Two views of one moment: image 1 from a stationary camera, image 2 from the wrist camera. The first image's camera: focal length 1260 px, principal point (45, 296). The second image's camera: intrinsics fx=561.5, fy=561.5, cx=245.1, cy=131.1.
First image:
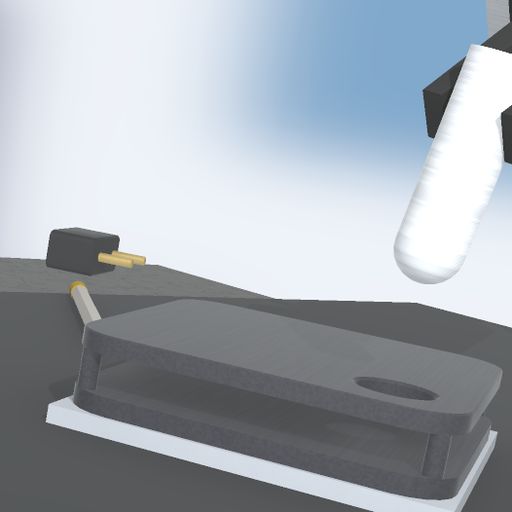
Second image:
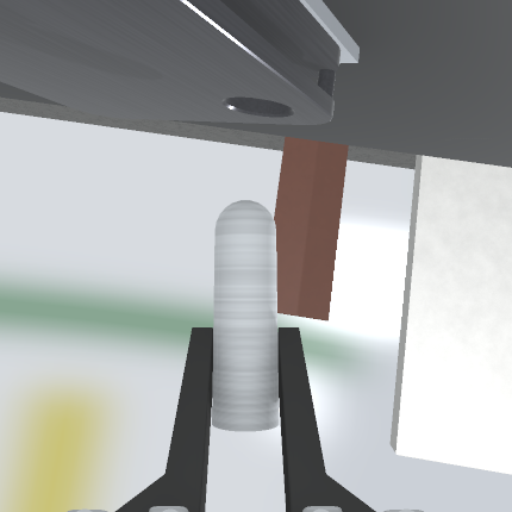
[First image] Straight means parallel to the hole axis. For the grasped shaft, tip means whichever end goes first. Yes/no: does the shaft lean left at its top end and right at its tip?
no
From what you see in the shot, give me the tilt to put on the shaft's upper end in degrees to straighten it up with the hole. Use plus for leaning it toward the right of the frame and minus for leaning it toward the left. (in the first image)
-9.8°
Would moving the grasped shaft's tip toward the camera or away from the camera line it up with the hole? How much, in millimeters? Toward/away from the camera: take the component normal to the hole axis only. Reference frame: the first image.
away, 0.6 mm
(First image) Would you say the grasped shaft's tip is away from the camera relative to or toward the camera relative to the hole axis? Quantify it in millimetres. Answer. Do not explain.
toward, 0.6 mm
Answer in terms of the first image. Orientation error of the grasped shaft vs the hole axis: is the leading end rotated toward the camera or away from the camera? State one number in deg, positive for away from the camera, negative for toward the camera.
0.7
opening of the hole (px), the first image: (395, 388)
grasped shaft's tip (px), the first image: (417, 281)
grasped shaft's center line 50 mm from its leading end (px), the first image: (498, 76)
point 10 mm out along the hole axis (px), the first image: (403, 347)
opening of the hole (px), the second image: (258, 107)
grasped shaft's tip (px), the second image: (245, 200)
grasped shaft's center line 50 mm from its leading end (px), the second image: (245, 401)
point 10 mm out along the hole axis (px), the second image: (253, 142)
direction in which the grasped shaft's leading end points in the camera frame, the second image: [0.00, -0.96, 0.27]
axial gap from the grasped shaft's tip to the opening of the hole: 26.1 mm
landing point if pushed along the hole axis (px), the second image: (259, 108)
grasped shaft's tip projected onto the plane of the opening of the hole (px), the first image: (395, 388)
